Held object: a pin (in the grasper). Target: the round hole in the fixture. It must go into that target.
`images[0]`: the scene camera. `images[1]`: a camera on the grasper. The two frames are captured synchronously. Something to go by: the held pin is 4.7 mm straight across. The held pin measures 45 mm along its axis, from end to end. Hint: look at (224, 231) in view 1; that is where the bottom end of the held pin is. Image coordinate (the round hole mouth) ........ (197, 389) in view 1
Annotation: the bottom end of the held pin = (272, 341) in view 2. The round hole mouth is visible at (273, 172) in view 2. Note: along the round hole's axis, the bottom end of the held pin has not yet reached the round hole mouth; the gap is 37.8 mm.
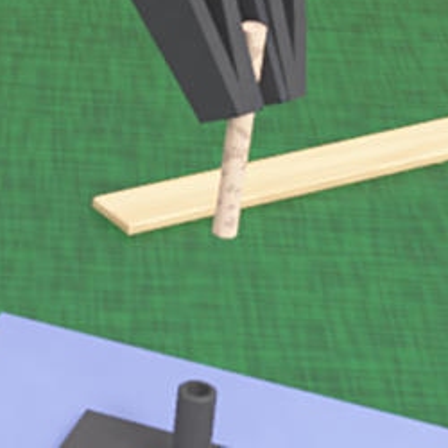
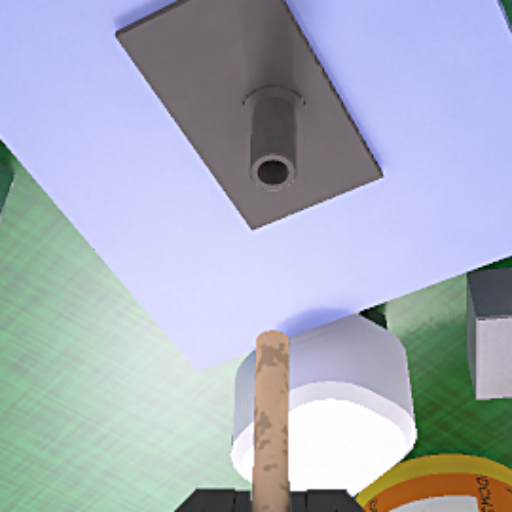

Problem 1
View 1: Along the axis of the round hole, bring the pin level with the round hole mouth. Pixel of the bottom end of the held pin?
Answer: (206, 394)
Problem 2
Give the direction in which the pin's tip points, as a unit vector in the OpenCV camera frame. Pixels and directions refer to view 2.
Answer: [0.00, -0.65, 0.76]
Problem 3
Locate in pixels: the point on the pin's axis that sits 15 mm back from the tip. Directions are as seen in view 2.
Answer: (271, 426)
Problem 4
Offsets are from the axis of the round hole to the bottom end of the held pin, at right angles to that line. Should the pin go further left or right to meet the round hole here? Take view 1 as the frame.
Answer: left
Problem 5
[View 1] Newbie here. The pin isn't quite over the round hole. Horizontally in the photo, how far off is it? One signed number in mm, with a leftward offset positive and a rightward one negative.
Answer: -1.9 mm
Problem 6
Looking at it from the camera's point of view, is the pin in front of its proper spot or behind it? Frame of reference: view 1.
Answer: front
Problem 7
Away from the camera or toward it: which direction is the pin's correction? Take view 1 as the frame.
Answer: Away from the camera.
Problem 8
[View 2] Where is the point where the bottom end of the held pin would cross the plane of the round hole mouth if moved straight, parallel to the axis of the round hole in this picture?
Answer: (274, 183)
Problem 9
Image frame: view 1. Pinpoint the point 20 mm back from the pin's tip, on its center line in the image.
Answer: (237, 143)
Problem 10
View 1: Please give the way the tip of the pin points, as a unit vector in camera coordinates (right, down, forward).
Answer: [-0.07, 0.90, 0.43]
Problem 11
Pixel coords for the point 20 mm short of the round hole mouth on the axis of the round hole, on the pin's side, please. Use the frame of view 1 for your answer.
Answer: (206, 304)
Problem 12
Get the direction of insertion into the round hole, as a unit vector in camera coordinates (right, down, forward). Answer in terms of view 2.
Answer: [0.00, -0.62, 0.78]
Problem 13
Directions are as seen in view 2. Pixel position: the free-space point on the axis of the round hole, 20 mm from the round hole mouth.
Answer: (271, 248)
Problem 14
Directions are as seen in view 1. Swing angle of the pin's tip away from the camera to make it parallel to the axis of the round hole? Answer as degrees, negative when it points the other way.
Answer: -1.5
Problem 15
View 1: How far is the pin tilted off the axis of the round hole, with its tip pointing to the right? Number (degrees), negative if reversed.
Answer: -1.7
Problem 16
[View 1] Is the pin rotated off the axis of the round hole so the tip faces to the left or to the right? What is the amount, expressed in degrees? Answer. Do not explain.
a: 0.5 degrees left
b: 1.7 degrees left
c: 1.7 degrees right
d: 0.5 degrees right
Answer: b
